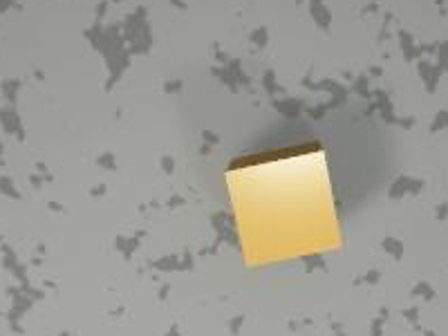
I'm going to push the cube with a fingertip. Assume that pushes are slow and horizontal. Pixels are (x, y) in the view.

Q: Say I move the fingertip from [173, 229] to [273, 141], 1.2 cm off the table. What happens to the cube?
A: It slides, and turns clockwise by about 50° (seen from above).
